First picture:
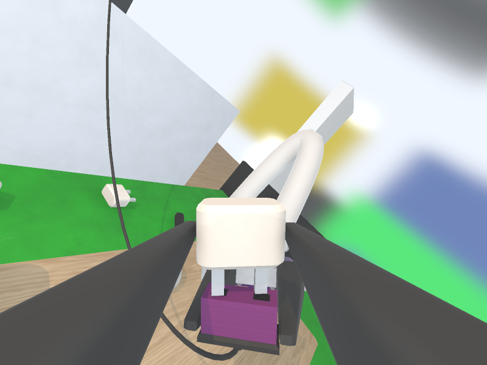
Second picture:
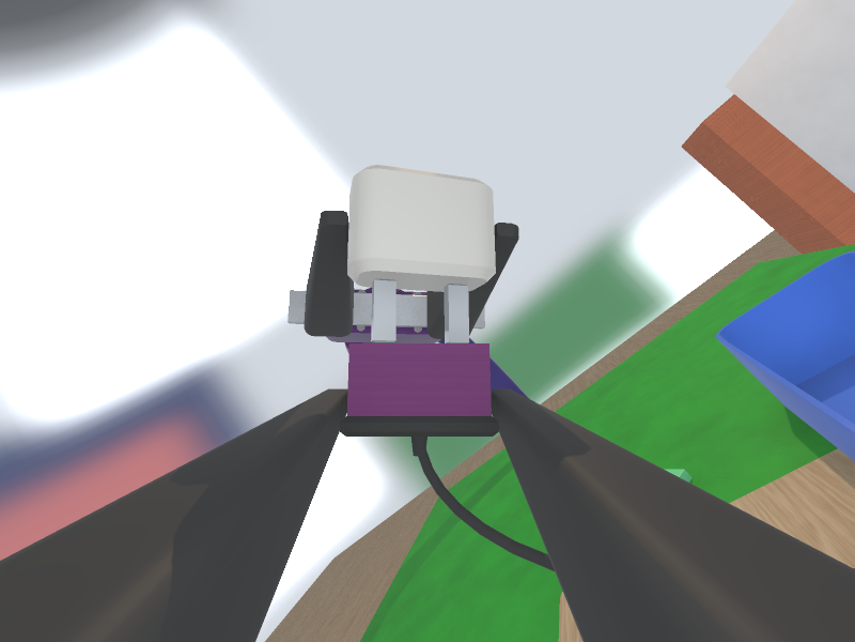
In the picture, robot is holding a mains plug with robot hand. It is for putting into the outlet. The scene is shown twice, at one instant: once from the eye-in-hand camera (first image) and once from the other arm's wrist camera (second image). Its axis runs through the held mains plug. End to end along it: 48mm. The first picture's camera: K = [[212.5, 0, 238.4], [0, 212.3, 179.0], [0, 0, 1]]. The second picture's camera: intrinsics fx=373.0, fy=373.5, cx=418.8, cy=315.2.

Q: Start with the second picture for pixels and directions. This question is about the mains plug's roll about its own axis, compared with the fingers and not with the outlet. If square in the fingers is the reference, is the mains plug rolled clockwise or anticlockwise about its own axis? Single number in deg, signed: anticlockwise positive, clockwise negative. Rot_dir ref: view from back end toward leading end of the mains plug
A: 6
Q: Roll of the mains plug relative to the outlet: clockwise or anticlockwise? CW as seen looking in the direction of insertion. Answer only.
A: Anticlockwise
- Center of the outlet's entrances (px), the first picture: (240, 293)
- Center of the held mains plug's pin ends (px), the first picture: (239, 293)
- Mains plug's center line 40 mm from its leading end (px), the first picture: (240, 217)
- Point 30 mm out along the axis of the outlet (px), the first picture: (241, 237)
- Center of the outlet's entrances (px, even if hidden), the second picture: (419, 345)
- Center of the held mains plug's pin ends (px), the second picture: (421, 343)
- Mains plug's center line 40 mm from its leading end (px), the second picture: (420, 212)
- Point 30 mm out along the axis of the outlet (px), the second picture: (419, 245)
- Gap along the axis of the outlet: 0.6 mm
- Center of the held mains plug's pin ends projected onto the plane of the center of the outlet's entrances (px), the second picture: (421, 345)
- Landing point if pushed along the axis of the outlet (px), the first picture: (239, 294)
